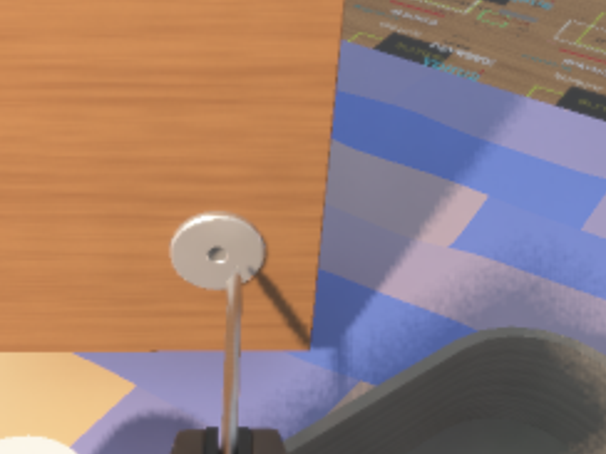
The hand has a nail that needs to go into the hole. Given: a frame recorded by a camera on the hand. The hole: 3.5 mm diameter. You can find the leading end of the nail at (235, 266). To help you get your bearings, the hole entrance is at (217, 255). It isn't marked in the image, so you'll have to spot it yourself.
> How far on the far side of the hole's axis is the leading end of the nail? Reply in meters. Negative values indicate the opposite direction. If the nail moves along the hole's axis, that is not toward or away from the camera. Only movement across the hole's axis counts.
-0.0009
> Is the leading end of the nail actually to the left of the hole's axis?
No
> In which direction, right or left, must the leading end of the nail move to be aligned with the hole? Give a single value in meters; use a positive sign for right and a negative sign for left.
-0.0032
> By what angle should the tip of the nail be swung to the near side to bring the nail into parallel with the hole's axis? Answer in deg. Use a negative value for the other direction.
-4
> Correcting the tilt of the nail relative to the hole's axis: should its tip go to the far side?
Yes
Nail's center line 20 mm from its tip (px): (232, 350)
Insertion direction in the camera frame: [-0.02, -0.72, 0.70]
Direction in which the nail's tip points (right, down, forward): [0.03, -0.77, 0.64]
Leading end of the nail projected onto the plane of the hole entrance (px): (235, 250)
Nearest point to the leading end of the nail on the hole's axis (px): (217, 270)
